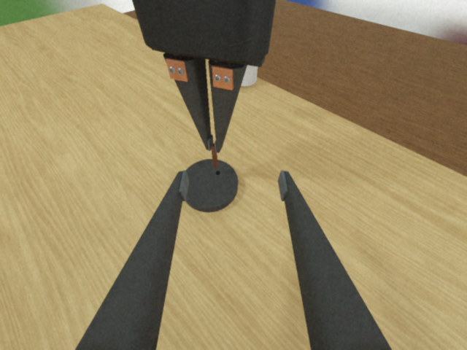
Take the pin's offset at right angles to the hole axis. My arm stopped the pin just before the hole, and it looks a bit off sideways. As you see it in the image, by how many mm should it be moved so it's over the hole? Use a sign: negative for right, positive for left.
-2.3 mm

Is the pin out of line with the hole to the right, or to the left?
left
